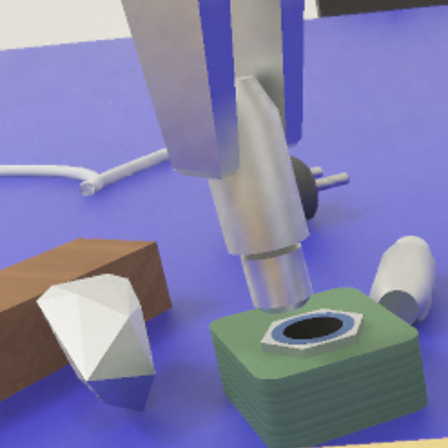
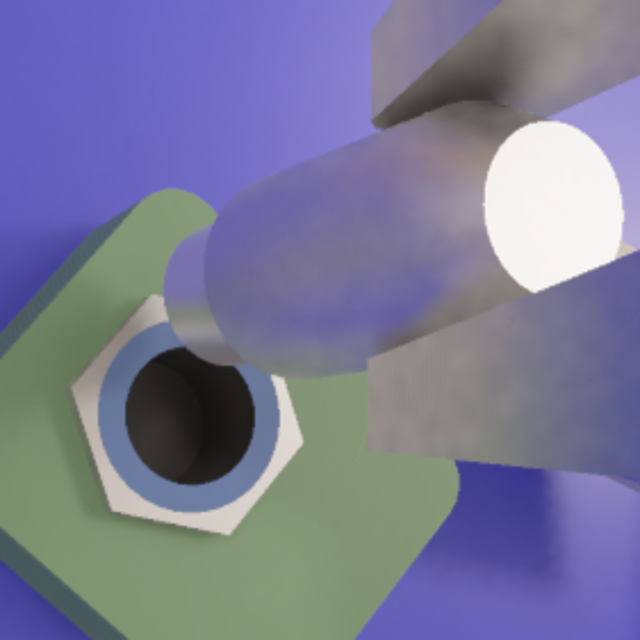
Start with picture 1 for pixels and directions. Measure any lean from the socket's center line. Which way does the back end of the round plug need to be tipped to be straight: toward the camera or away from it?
The back end needs to be tipped toward the camera.
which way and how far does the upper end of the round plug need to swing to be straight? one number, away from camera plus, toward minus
-4°
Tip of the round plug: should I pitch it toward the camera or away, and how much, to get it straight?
Away, 4°
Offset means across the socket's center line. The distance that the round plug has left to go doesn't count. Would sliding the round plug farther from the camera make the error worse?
No
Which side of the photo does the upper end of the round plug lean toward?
The left.
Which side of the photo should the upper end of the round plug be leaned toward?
The right.
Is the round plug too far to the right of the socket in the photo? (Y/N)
N
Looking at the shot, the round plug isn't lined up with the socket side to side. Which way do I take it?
Right
